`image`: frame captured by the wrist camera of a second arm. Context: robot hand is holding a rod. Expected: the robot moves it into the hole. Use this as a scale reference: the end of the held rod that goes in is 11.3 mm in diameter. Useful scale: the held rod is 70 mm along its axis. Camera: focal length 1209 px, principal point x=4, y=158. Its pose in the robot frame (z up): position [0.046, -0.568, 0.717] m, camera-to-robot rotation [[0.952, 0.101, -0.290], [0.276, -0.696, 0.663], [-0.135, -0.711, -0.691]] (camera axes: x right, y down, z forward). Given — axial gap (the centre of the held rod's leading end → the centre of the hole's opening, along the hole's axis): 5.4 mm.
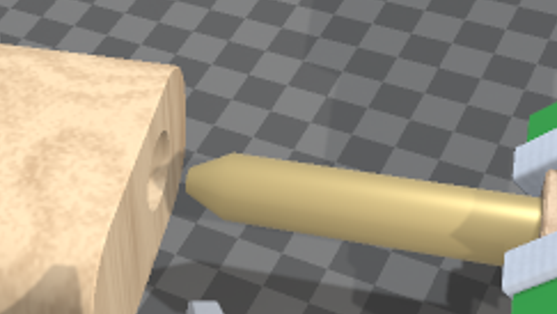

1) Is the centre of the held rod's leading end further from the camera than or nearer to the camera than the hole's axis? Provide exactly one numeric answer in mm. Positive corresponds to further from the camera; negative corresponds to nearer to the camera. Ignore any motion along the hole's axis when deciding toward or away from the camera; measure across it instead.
-0.7

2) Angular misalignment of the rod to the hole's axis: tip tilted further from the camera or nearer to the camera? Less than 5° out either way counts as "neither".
neither

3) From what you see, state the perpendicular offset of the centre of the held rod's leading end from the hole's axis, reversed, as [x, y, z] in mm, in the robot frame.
[0.1, 1.0, 0.0]

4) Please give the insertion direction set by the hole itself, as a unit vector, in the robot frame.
[-1.00, 0.07, 0.00]

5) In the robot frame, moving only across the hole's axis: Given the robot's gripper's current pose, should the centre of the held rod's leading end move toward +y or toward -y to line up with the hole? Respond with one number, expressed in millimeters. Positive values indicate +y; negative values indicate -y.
1.0

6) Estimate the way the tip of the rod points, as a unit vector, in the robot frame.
[-1.00, 0.07, 0.00]

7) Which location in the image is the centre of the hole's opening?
x=158, y=171

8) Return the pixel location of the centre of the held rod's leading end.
x=188, y=180

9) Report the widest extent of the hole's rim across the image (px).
82

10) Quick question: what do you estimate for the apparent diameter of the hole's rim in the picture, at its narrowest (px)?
17

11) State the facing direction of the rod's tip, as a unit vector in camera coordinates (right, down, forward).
[-0.93, -0.15, 0.33]

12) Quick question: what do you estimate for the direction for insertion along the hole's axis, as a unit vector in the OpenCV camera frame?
[-0.93, -0.15, 0.33]

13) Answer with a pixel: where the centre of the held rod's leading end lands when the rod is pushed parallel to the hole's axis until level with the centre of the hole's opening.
x=157, y=175

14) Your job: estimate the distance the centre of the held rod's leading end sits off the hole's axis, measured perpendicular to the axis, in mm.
1.0
